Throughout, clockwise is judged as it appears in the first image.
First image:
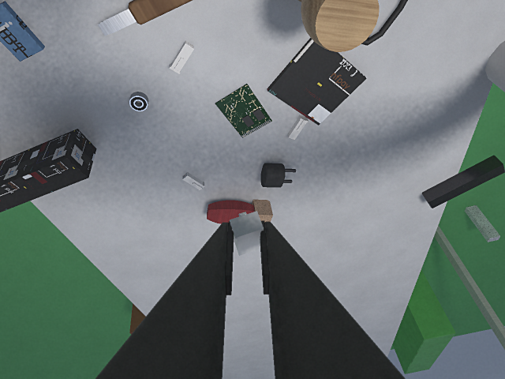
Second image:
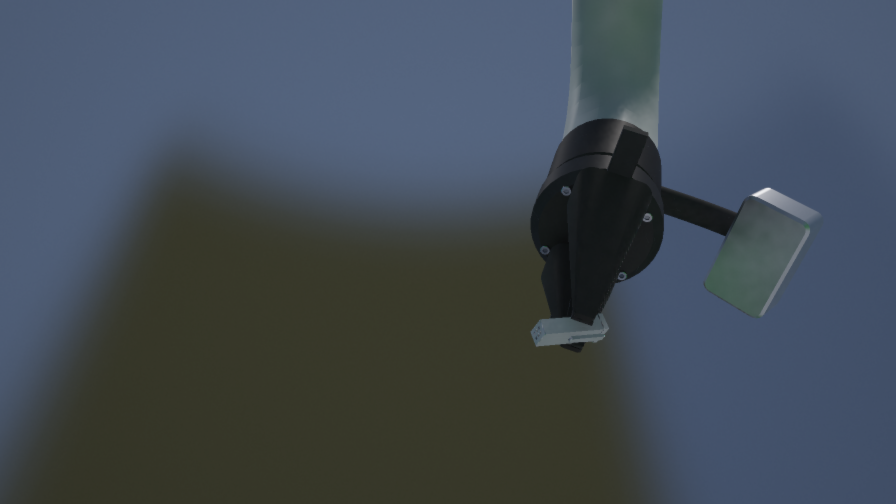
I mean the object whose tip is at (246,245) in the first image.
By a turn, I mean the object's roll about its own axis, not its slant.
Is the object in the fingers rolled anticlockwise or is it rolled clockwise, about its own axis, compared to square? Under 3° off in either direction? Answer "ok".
Anticlockwise
